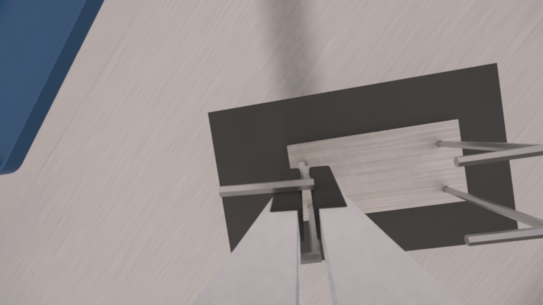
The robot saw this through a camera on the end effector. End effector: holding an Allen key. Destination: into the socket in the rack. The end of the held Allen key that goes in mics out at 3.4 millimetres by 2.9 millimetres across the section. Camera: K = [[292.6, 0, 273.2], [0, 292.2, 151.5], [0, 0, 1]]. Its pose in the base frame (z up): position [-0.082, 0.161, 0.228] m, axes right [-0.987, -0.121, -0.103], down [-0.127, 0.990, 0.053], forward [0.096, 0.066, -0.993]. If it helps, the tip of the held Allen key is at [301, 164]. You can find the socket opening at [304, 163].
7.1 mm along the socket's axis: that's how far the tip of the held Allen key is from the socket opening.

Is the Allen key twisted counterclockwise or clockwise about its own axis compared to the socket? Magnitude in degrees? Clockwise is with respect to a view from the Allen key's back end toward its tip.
Can't tell exactly from this view: somewhere between 24° clockwise and 16° counterclockwise. A closer look or another angle would help.

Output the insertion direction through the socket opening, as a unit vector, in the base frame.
[0.00, 0.00, -1.00]

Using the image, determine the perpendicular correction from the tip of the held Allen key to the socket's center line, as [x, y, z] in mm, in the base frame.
[-1.4, -0.2, 0.0]

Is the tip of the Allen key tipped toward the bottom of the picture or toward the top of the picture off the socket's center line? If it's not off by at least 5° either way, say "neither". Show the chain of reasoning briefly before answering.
Tip at [301, 164]
50 mm back along its center line: [305, 175]
If it were straight, that would be at [300, 177]
The difference has a component of 2.7 px toward the top of the picture
At about 2.68 px/mm, that's 2.7 / 2.68 = 1.0 mm
Its back end leans asin(1.0 / 50) = 1° that way, so its tip points toward the bottom of the picture
Final answer: neither

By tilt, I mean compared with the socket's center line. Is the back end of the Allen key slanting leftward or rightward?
It slants rightward.

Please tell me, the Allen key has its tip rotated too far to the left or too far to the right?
Too far to the left.

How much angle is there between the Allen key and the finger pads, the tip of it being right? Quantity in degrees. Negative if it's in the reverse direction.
-1
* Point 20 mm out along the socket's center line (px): [304, 167]
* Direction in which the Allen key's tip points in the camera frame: [0.07, -0.03, 1.00]
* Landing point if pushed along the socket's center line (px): [301, 163]
